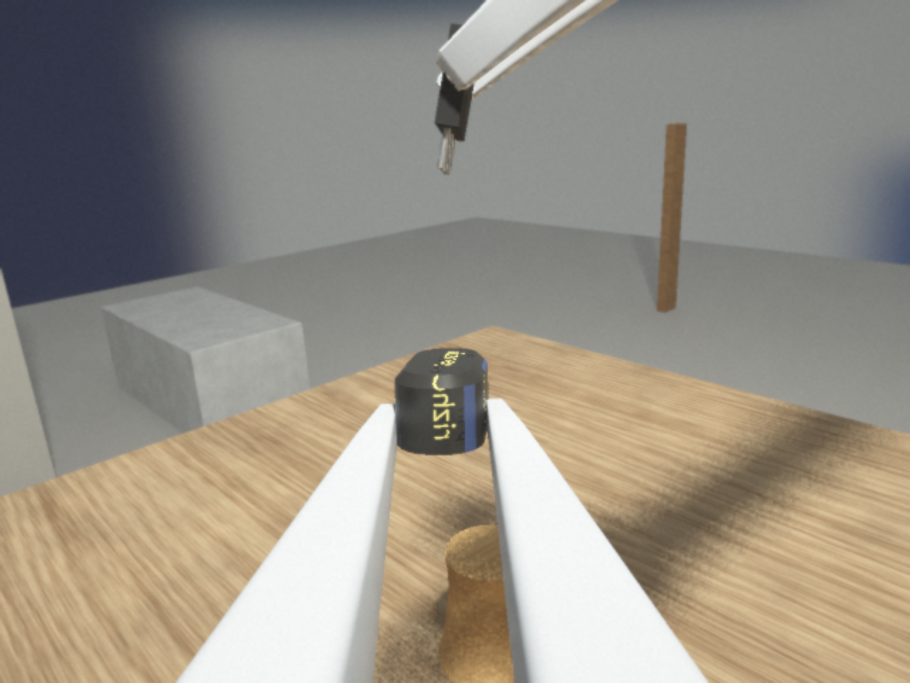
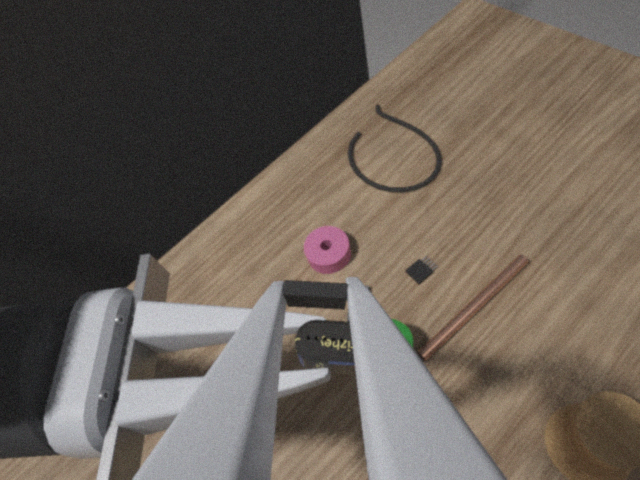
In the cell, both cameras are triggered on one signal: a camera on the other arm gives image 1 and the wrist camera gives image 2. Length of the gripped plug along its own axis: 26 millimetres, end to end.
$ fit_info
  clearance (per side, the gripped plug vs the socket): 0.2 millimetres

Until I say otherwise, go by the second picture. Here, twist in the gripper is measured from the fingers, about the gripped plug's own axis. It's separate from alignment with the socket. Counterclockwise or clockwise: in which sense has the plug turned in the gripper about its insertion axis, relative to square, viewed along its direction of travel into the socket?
Clockwise
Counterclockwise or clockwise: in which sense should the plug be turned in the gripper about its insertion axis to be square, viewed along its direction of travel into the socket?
Counterclockwise
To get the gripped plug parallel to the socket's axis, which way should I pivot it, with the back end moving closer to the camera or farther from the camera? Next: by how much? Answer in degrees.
11° farther
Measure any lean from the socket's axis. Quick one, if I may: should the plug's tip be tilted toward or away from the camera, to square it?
Toward
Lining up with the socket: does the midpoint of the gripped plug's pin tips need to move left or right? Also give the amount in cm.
0.17 cm right
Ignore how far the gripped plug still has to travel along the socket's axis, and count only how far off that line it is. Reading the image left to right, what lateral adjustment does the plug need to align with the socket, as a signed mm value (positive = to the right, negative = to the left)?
+1.7 mm
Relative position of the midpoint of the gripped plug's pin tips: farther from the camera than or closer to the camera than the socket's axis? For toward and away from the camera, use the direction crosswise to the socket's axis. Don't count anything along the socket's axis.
Closer
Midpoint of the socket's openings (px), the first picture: (439, 363)
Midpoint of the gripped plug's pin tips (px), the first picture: (443, 171)
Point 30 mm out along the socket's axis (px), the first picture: (435, 220)
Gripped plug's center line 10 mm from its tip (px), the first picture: (452, 120)
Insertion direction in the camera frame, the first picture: [0.02, 0.98, 0.19]
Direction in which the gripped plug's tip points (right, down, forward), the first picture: [-0.17, 0.97, 0.16]
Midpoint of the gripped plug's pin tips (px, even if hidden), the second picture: (317, 306)
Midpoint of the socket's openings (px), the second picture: (325, 338)
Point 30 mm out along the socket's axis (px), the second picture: (322, 311)
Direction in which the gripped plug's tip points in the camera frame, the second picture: [0.01, 0.33, 0.95]
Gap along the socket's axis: 3.98 cm
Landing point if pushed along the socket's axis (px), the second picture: (321, 343)
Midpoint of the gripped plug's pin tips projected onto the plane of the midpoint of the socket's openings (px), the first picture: (449, 364)
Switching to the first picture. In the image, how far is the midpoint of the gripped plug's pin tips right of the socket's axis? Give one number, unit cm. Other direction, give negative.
0.20
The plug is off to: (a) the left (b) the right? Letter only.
b
